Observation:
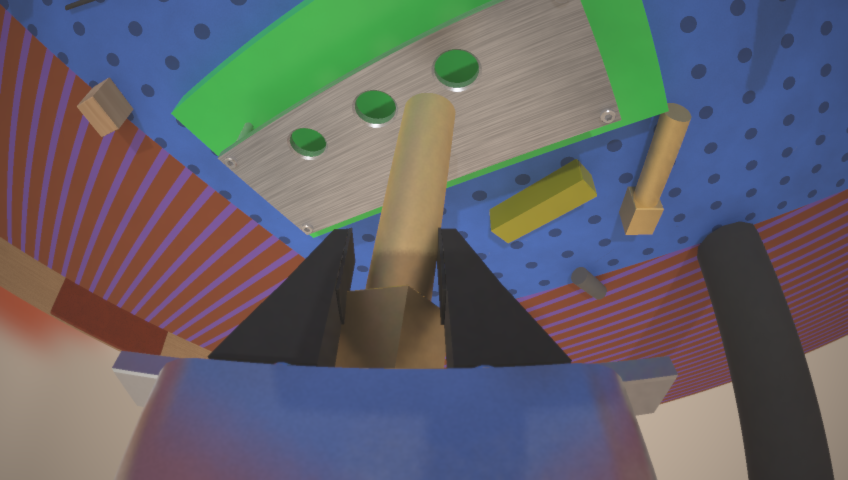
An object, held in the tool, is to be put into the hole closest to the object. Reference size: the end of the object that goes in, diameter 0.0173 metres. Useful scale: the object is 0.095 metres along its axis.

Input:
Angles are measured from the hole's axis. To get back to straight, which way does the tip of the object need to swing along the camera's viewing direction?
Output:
Away from the camera

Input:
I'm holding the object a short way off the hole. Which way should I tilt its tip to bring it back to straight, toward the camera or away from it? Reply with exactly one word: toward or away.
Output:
away
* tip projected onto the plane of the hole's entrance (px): (432, 70)
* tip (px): (429, 111)
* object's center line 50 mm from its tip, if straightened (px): (422, 225)

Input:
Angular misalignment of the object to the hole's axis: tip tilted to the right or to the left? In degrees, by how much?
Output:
right, 4.9°

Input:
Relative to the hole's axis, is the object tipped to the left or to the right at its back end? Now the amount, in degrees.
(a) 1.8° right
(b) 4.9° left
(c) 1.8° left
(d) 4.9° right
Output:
b
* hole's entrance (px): (456, 70)
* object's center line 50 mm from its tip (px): (407, 240)

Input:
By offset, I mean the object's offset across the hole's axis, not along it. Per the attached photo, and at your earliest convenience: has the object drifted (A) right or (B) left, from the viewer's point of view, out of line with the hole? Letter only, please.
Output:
B

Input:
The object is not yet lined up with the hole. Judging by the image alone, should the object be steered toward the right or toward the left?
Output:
Toward the right
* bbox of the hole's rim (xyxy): [434, 51, 479, 89]
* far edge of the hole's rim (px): (456, 89)
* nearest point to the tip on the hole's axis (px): (457, 112)
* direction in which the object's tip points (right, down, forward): [0.14, -0.87, 0.48]
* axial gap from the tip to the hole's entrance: 28 mm
